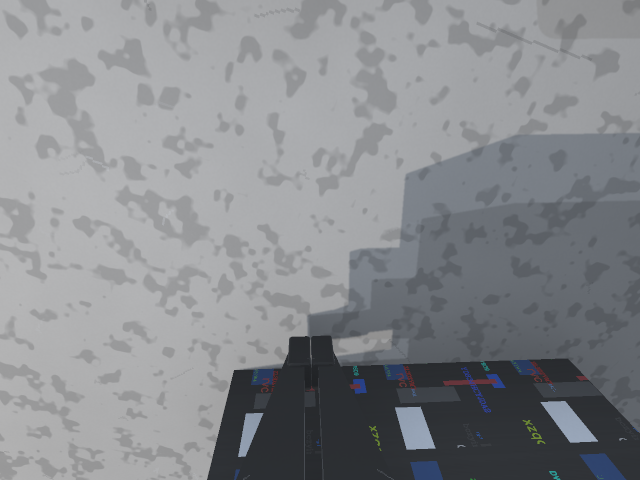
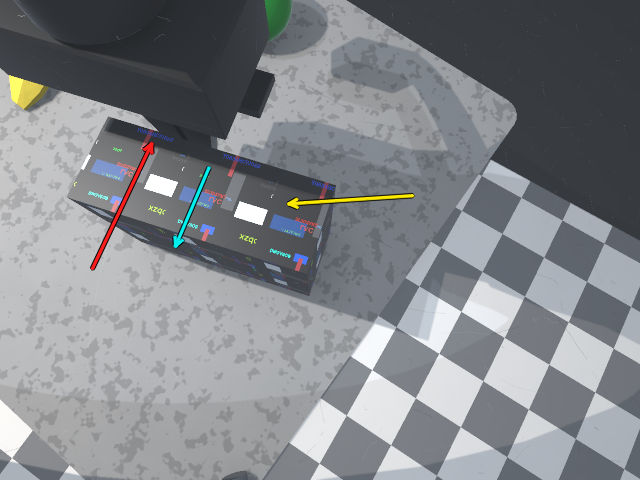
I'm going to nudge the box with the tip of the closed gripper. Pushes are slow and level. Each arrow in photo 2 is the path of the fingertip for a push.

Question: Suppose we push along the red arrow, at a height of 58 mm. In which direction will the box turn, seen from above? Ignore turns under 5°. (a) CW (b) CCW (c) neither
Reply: a

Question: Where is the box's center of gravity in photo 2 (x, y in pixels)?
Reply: (222, 218)
